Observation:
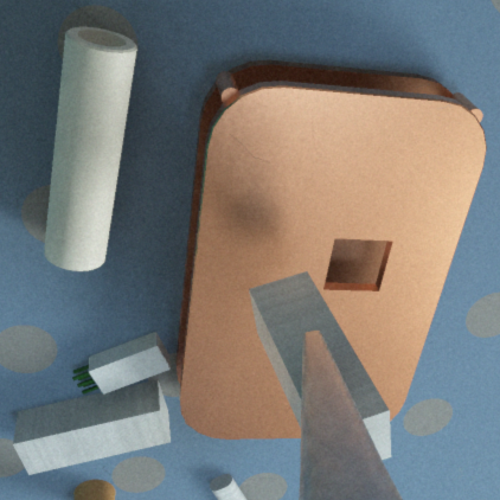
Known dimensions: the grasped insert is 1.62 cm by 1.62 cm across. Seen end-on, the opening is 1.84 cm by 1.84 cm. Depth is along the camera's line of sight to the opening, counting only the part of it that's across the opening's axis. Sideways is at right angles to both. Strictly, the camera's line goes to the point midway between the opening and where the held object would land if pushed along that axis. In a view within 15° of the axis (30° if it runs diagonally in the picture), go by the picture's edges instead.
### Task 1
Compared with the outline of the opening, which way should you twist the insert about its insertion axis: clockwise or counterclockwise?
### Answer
Twist it clockwise.

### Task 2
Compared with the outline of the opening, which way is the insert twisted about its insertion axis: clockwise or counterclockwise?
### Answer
It's twisted counterclockwise.

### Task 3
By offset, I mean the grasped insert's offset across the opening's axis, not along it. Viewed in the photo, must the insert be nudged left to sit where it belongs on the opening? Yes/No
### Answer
No

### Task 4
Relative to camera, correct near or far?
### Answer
Far

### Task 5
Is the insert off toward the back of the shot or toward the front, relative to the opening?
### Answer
Toward the front

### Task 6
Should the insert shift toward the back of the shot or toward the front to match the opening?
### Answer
Toward the back

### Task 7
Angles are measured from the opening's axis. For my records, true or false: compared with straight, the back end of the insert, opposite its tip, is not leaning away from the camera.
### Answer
False

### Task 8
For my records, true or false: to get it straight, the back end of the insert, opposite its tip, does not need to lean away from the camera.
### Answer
True

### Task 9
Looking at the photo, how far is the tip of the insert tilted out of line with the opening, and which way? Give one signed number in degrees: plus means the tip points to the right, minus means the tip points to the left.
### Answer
-6°
